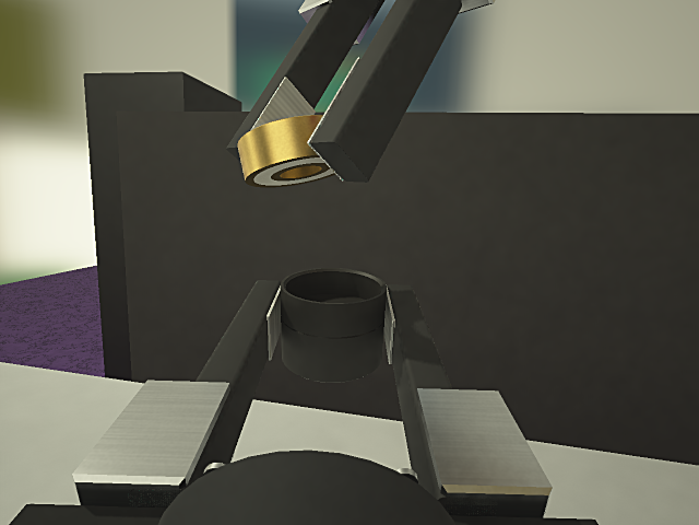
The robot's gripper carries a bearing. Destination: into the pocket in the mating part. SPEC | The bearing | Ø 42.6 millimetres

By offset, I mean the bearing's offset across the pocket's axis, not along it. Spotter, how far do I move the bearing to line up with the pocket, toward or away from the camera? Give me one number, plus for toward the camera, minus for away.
-13.6 mm
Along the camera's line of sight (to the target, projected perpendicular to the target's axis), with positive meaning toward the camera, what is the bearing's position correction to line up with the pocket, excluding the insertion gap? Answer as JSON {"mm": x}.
{"mm": -13.6}
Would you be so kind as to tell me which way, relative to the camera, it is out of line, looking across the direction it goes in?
Toward the camera
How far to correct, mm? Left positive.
-14.3 mm
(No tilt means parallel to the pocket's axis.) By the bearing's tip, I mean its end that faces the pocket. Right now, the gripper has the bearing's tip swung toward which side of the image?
Right
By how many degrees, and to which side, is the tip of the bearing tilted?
12.8° to the right
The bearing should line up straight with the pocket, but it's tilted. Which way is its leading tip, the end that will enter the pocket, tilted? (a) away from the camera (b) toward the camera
b
